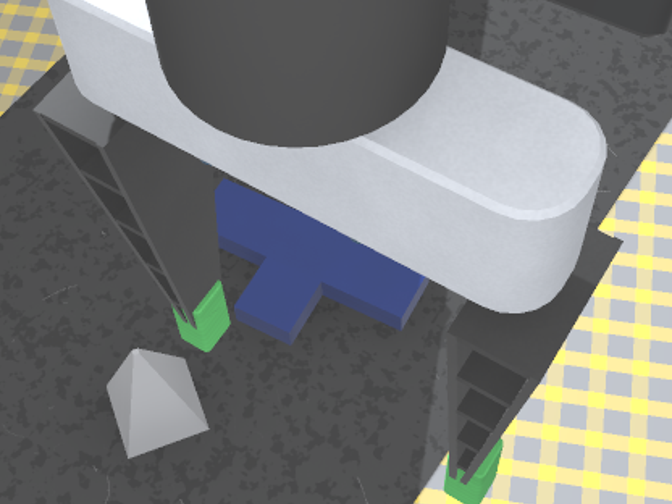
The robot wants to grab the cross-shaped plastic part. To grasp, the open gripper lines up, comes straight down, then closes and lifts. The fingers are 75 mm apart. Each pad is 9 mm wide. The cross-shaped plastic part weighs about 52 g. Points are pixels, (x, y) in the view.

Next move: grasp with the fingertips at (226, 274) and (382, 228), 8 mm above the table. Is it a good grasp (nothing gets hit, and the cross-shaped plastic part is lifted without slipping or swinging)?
Yes
